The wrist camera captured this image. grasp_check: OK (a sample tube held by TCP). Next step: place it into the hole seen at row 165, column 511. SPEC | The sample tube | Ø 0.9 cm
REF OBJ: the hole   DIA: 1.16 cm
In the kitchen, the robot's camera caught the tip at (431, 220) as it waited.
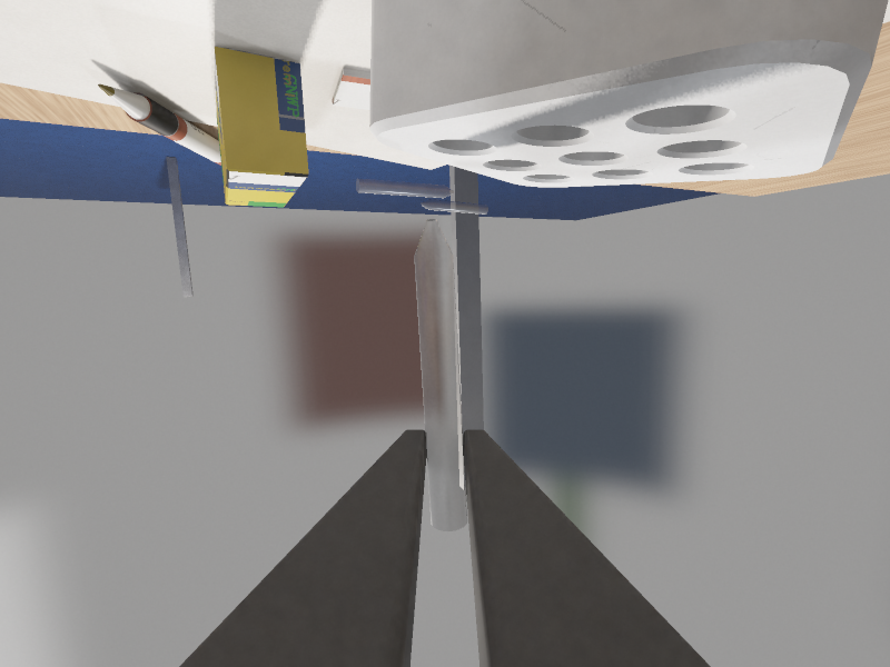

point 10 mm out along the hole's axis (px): (507, 211)
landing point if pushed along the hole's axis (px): (434, 159)
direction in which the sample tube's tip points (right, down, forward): [-0.06, -0.99, -0.08]

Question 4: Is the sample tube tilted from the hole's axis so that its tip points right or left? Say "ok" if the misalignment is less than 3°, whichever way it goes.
left

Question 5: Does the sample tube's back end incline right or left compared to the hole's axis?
right

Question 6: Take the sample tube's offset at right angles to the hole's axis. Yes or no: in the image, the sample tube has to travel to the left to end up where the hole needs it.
No

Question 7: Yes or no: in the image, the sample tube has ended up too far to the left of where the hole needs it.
Yes
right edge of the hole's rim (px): (537, 167)
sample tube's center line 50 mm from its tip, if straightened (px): (421, 423)

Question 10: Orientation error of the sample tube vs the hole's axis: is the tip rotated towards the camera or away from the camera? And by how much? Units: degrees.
away, 7.2°

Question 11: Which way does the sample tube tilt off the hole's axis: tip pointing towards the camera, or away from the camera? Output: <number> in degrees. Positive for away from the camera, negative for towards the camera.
7.2
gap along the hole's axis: 12.9 mm
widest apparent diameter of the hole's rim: 52 px
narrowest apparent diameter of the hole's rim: 10 px
